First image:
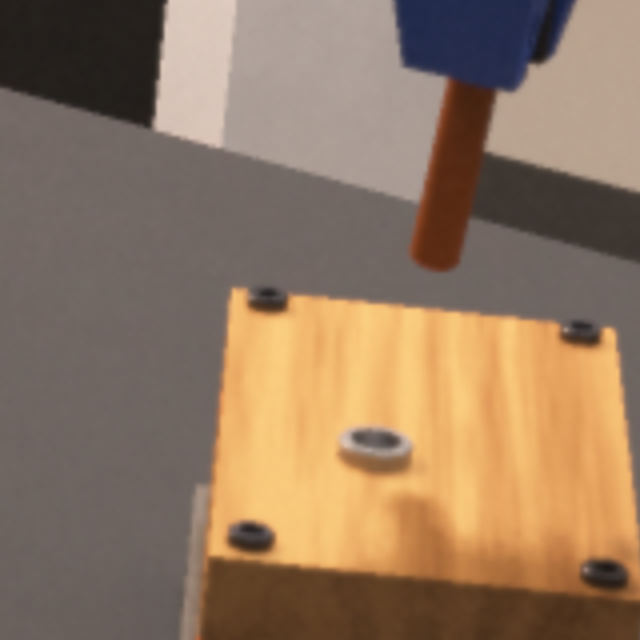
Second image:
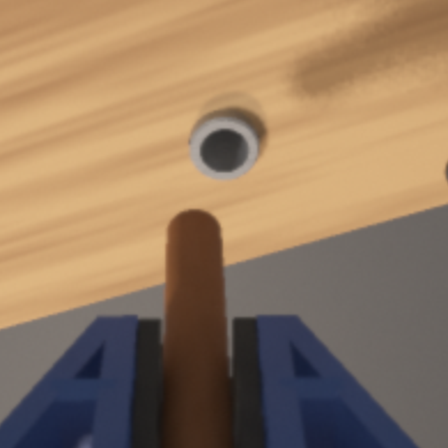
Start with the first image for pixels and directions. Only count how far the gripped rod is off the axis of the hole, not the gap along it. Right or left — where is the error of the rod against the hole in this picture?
Right
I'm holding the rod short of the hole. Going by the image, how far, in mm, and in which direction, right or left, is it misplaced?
5 mm, right
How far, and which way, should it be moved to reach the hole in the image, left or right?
5 mm left
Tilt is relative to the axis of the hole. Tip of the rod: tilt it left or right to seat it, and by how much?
Right by 5°
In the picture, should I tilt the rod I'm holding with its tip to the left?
No
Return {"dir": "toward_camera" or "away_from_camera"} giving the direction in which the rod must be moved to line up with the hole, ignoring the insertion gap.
{"dir": "toward_camera"}
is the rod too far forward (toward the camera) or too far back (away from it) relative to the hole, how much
too far back, 3 mm
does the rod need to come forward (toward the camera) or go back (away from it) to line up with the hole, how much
forward, 3 mm
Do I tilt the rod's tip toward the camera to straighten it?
Yes.
